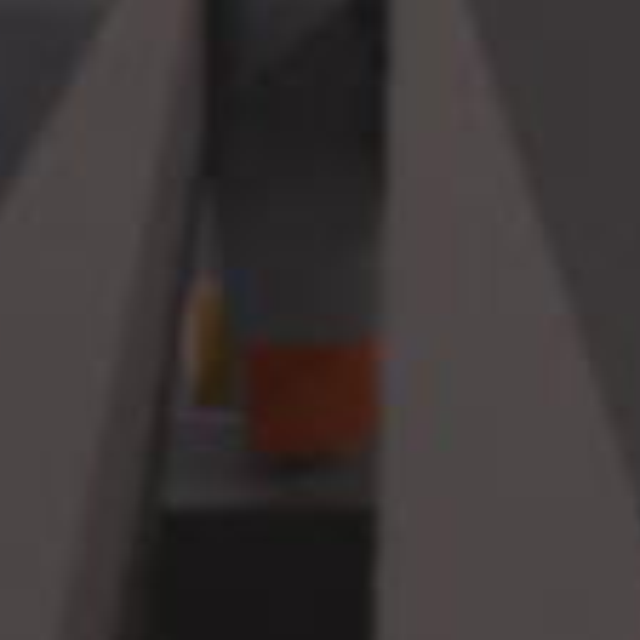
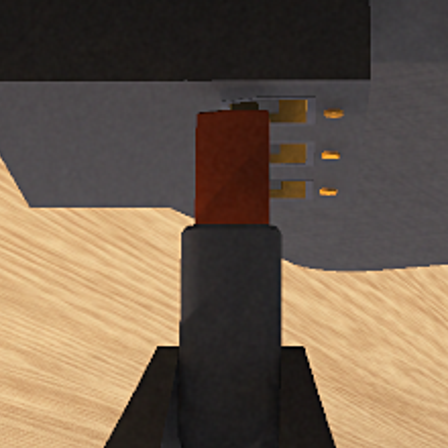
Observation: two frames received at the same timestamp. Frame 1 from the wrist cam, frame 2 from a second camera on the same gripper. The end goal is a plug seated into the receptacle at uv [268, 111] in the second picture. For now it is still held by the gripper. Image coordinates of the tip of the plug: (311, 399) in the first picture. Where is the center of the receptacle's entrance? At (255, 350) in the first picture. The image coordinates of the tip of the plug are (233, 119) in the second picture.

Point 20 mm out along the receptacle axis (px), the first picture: (245, 127)
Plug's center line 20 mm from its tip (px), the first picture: (304, 172)
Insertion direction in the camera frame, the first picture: [-0.01, 0.78, 0.63]
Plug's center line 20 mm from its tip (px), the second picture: (231, 314)
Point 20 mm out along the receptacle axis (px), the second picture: (267, 300)
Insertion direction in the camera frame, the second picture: [0.00, -0.96, 0.27]
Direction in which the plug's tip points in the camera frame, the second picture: [0.00, -0.96, 0.27]
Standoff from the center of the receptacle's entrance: 0.24 cm
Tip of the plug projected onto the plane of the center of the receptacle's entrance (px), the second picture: (233, 96)
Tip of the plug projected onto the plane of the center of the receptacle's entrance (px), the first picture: (312, 425)
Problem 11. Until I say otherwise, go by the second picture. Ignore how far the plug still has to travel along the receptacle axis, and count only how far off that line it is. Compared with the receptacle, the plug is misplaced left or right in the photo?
Left
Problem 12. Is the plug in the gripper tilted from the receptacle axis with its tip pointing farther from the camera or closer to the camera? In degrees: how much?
0°
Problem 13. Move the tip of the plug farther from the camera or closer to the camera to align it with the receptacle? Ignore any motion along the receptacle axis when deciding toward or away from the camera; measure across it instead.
Farther
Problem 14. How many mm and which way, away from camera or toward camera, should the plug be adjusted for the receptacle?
5.3 mm away from the camera.
